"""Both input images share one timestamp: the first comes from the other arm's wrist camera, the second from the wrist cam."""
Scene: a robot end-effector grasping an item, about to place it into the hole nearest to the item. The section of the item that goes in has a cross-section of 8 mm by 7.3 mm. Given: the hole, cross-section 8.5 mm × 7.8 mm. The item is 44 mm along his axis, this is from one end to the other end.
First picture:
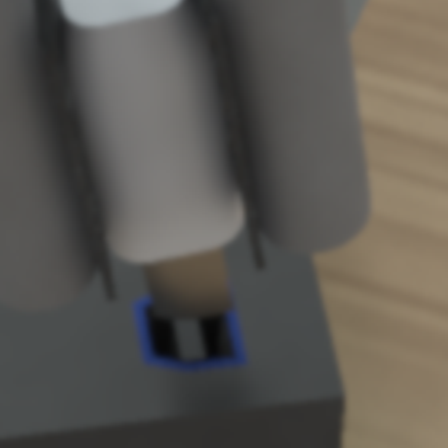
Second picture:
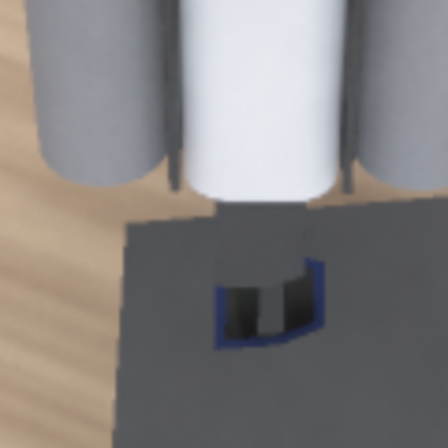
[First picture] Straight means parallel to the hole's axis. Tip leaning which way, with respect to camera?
Away from the camera.

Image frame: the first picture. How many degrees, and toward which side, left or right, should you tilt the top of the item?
8 degrees, right

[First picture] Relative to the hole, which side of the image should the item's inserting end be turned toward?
Left

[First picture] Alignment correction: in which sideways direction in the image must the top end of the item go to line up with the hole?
Right
